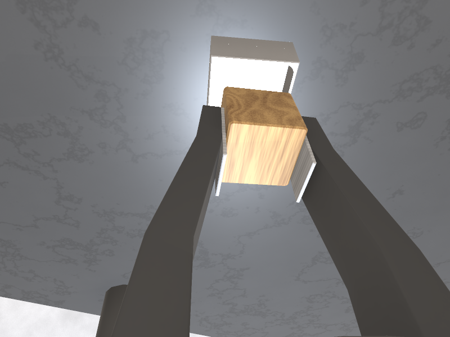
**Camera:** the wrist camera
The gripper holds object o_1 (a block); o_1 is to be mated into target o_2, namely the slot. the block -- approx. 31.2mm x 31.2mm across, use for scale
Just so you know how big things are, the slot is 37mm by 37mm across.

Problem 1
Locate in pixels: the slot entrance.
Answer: (249, 97)
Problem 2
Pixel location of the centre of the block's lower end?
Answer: (251, 118)
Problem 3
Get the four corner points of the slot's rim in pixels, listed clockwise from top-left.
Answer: (214, 59), (295, 65), (278, 128), (209, 124)
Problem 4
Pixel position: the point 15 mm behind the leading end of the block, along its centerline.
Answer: (256, 136)
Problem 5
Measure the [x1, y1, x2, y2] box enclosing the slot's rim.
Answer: [209, 59, 295, 128]
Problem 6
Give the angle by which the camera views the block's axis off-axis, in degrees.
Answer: 33
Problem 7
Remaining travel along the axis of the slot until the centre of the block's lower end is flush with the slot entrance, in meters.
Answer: 0.0109 m
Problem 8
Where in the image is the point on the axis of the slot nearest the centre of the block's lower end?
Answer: (251, 110)
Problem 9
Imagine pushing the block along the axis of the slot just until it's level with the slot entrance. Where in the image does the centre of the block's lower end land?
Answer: (249, 105)
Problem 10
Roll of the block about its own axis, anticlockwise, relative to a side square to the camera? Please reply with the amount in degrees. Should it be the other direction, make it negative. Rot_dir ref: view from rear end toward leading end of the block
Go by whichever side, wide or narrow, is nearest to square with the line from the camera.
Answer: -23
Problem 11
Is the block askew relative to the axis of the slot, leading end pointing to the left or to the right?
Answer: Left
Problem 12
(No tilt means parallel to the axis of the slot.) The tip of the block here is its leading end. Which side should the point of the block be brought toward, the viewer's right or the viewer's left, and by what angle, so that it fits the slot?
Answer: The viewer's right, 4°
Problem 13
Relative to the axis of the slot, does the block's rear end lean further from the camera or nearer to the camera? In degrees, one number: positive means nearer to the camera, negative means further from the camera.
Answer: 6
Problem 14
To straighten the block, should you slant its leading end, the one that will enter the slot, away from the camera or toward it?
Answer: toward
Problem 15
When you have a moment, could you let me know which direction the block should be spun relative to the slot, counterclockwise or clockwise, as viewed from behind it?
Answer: Counterclockwise
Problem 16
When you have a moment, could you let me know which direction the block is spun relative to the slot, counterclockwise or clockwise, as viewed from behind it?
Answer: Clockwise
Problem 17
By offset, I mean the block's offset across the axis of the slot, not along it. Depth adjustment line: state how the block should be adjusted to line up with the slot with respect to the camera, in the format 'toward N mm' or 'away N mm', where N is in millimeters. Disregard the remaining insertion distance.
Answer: toward 4.9 mm
